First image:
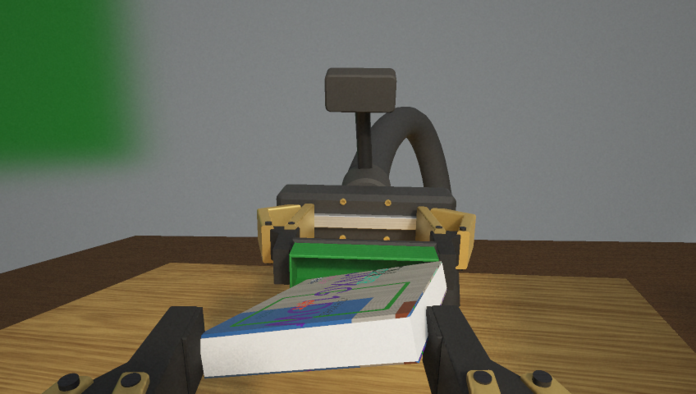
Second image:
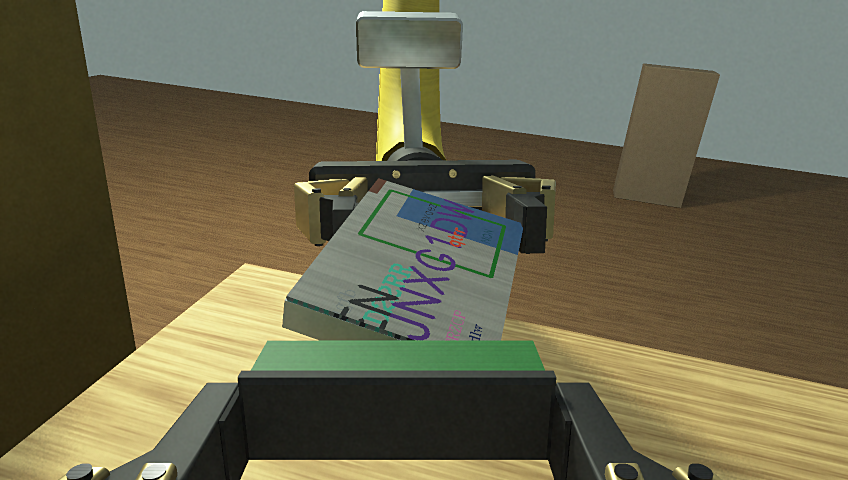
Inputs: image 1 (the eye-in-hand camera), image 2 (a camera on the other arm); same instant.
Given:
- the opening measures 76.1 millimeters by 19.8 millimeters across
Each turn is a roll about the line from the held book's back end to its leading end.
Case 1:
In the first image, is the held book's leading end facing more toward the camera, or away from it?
Away

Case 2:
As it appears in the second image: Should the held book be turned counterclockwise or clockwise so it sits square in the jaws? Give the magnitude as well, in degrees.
Counterclockwise, 11 degrees
